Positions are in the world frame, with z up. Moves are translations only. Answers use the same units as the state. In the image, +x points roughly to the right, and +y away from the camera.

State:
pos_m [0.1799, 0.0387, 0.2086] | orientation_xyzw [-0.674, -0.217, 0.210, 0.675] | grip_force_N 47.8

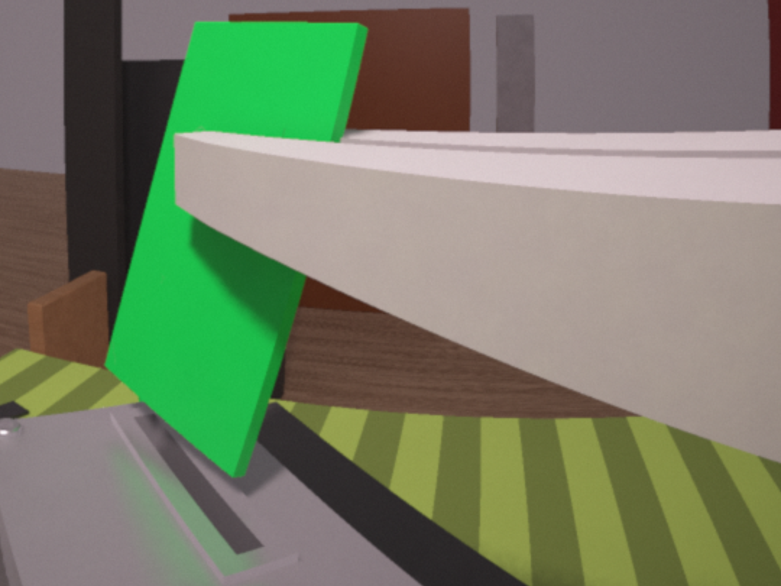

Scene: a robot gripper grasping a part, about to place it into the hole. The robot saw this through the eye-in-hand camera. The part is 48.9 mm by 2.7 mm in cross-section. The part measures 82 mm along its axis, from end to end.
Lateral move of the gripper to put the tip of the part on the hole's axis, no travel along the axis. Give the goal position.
[0.1848, 0.0271, 0.2086]
